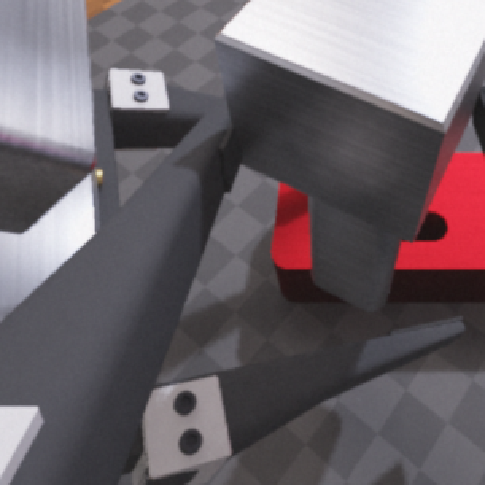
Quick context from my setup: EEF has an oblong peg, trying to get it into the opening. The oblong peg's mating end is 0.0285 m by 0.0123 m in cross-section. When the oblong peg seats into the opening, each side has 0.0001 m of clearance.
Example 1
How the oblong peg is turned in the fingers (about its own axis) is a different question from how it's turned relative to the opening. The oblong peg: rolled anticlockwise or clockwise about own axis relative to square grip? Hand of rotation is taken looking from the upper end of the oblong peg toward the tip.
Clockwise
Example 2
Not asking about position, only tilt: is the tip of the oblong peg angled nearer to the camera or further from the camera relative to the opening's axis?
Further
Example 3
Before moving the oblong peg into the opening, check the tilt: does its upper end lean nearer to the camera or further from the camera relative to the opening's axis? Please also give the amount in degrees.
Nearer, 3°
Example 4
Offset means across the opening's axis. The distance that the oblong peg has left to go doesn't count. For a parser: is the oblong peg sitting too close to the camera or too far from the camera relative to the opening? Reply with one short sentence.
It is too close to the camera.
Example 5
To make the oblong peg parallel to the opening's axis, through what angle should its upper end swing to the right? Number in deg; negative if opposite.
-4
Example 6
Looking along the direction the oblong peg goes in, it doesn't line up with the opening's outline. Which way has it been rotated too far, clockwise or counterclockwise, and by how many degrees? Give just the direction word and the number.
clockwise 26
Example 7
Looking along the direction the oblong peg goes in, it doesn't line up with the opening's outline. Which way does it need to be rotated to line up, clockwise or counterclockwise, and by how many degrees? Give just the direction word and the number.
counterclockwise 26
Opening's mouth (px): [409, 226]
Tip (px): [349, 283]
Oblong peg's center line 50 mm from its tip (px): [356, 215]
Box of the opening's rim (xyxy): [373, 212, 446, 240]
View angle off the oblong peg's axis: 21°
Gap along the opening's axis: 7 mm
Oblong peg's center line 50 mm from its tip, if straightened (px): [345, 205]
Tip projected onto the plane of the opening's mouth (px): [349, 291]
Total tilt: 5°
